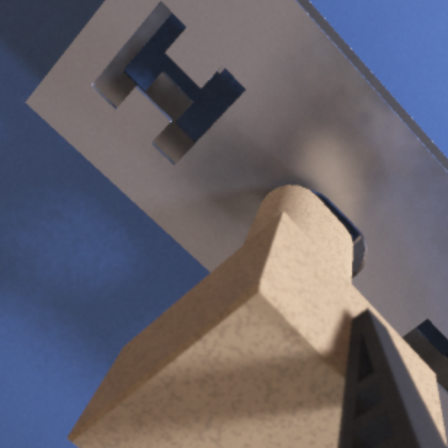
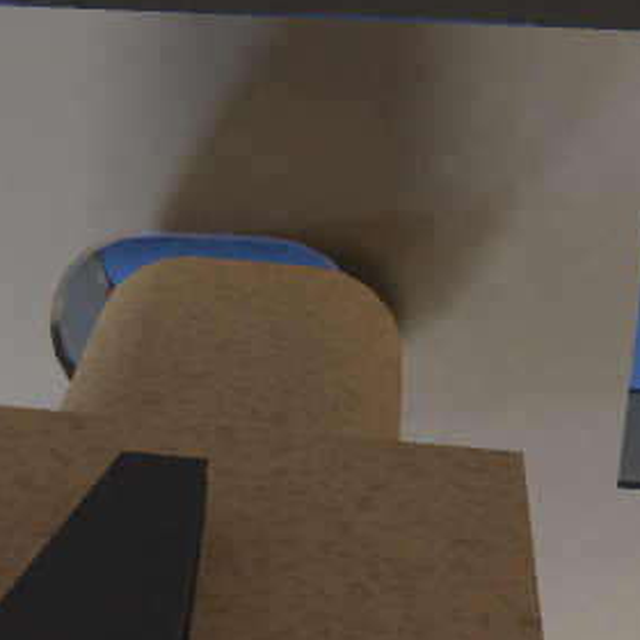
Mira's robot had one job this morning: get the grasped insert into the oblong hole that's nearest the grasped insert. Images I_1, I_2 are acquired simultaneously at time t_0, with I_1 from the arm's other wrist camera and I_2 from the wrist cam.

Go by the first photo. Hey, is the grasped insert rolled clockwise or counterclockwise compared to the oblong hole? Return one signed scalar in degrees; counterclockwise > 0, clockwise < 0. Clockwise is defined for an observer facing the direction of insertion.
-2
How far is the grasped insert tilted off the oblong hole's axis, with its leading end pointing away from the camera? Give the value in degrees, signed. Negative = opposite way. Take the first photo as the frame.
0
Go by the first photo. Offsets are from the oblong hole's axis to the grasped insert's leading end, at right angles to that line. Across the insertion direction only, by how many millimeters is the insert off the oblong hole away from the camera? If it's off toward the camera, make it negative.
-3.3 mm
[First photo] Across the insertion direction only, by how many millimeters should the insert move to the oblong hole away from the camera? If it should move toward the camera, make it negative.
+3.3 mm
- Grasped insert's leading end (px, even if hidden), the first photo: (306, 231)
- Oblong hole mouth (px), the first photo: (318, 238)
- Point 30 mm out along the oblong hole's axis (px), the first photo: (312, 275)
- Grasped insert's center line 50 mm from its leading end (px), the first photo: (291, 300)
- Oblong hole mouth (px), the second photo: (207, 332)
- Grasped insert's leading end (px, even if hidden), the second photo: (250, 349)
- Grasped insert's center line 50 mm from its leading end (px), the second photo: (206, 541)
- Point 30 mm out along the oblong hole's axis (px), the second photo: (178, 433)
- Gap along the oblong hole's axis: 4.4 mm
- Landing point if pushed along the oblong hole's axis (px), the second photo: (253, 335)
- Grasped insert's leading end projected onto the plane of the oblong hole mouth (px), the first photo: (307, 226)
